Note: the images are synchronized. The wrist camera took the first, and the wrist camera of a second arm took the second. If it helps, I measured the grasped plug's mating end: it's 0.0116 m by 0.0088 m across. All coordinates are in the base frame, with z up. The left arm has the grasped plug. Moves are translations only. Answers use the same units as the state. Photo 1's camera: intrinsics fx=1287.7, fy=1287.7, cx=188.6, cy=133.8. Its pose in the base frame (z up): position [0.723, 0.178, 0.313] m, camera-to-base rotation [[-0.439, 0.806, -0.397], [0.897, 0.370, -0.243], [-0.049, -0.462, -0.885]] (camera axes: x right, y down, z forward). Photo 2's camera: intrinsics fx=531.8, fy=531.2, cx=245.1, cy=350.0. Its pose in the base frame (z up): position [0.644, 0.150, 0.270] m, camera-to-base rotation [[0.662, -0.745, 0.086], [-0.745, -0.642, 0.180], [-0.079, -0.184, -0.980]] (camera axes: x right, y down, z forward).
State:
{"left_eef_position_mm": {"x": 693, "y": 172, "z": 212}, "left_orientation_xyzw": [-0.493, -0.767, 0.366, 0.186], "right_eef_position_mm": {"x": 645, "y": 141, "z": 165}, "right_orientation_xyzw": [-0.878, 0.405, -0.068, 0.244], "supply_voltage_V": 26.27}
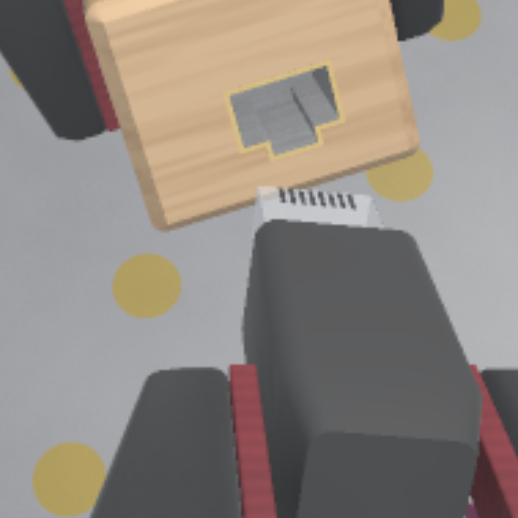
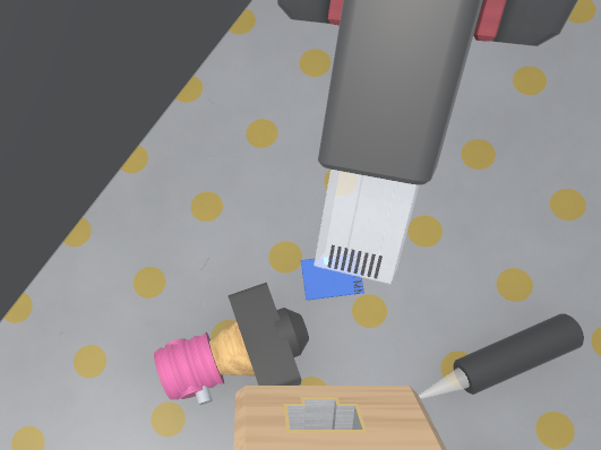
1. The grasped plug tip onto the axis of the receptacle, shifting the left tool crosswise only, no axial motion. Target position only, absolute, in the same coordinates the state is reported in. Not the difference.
{"x": 691, "y": 174, "z": 213}
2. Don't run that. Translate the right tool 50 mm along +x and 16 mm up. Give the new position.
{"x": 695, "y": 141, "z": 181}
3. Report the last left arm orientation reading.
[-0.493, -0.767, 0.366, 0.186]
